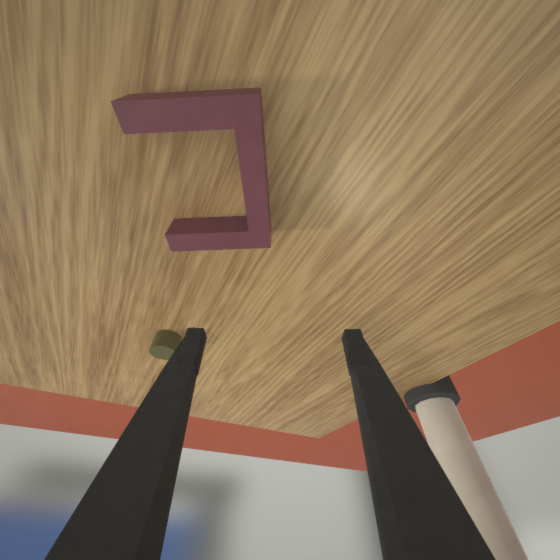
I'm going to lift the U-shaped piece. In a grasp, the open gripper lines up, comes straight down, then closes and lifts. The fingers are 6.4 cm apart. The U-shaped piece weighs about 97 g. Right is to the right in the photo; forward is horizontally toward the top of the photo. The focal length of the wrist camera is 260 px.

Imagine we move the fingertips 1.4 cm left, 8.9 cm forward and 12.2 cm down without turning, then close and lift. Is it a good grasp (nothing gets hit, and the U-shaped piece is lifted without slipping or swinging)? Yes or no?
No

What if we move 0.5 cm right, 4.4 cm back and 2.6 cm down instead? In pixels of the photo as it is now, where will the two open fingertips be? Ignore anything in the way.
(235, 339) and (332, 339)

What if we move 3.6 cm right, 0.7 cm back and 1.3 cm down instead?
(282, 319) and (403, 319)

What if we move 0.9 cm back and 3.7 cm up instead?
(191, 425) and (356, 425)

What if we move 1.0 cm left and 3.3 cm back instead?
(199, 368) and (314, 368)

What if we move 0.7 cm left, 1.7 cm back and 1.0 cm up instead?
(194, 370) and (326, 371)

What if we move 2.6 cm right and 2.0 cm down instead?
(263, 300) and (384, 301)

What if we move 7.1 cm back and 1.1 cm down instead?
(229, 380) and (322, 380)

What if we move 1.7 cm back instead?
(212, 352) and (337, 353)
